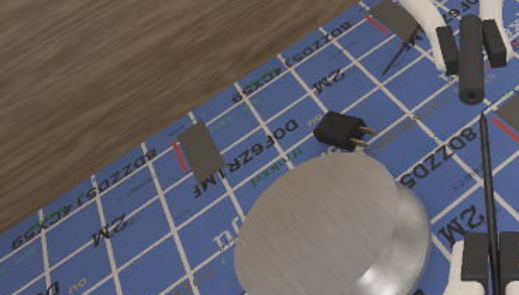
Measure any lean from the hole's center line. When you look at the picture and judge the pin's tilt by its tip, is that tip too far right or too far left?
The tip is too far left.
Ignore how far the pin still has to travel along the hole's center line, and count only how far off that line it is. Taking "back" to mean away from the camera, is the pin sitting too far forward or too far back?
too far forward
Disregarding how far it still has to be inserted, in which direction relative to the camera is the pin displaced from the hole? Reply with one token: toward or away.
toward
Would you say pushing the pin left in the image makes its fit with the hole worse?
No
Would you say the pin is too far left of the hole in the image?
No
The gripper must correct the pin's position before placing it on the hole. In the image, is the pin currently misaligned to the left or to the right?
To the right
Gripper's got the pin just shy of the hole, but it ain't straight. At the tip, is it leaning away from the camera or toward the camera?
Toward
